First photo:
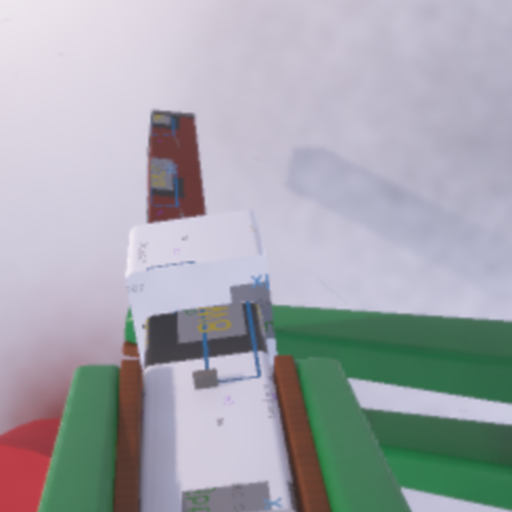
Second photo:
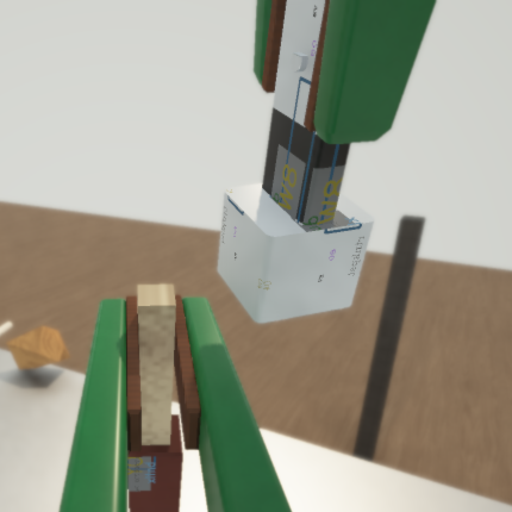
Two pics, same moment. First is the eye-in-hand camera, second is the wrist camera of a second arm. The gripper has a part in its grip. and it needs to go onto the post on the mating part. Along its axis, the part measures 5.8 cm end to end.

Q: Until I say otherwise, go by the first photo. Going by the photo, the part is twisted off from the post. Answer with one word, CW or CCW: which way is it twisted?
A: CCW

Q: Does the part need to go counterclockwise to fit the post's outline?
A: No

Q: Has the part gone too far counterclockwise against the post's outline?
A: Yes

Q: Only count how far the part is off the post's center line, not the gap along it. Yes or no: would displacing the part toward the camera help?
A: No

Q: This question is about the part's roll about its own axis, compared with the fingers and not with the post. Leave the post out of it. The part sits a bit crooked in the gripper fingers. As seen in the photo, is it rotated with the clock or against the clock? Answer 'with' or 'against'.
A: against

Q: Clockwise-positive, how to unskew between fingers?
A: +7°

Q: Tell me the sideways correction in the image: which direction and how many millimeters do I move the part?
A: Left, 4 mm

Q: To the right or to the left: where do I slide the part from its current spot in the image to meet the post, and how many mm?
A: To the left, 4 mm
